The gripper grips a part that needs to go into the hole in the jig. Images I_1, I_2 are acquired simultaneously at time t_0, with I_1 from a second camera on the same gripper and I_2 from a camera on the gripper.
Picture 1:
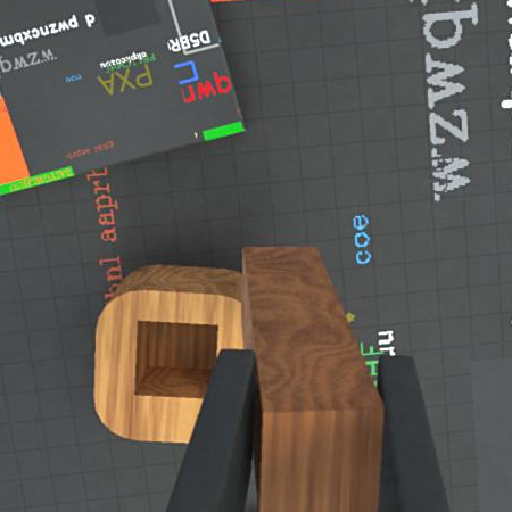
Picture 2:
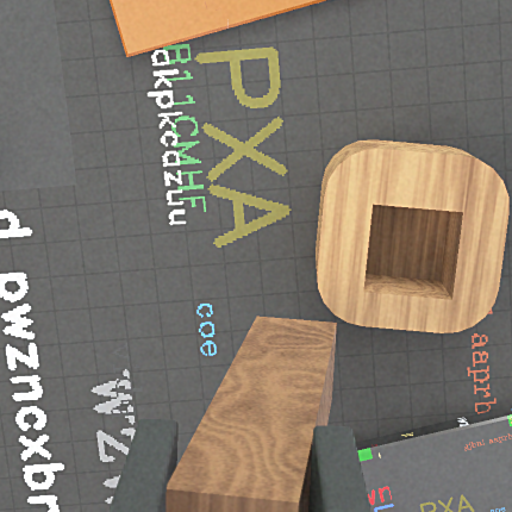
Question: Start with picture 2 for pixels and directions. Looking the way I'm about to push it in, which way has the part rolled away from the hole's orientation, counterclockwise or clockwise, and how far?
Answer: Counterclockwise, 2°.

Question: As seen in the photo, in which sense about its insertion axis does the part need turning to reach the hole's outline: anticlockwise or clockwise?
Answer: clockwise

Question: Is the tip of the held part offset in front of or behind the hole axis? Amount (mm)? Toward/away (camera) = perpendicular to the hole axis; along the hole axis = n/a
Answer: Behind, 15.5 mm

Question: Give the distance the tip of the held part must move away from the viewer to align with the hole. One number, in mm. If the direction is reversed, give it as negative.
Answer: -15.5

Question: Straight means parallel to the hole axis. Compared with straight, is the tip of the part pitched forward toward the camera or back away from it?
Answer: The tip is pitched back away from the camera.

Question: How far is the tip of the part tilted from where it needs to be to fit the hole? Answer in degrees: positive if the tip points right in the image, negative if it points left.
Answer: +5°

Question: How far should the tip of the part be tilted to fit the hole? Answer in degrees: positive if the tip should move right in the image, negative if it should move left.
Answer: -5°

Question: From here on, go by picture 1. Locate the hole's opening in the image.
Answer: [176, 360]

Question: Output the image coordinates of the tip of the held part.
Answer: [278, 281]

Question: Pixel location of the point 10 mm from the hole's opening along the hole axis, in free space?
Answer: [169, 378]

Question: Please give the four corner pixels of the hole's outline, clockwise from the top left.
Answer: [137, 320], [218, 325], [214, 399], [134, 395]

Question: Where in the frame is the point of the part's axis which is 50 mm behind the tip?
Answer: [300, 374]

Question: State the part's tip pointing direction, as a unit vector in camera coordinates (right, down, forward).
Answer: [-0.16, -0.19, 0.97]

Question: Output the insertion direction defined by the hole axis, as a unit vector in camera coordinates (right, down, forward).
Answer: [-0.06, -0.19, 0.98]

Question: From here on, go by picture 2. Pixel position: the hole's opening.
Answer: [412, 252]

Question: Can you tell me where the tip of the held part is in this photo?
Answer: [294, 357]

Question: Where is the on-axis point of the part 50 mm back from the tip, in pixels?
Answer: [261, 457]

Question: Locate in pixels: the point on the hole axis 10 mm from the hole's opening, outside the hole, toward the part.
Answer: [418, 263]

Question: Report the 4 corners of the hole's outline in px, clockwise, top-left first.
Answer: [372, 204], [463, 212], [452, 299], [363, 292]

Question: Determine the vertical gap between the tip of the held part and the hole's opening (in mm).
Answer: 6.5 mm

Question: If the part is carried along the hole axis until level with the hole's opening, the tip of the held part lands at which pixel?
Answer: [294, 348]

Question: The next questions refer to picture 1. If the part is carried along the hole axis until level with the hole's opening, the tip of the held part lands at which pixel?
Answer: [279, 273]

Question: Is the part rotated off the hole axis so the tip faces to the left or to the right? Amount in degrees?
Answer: Left, 6°
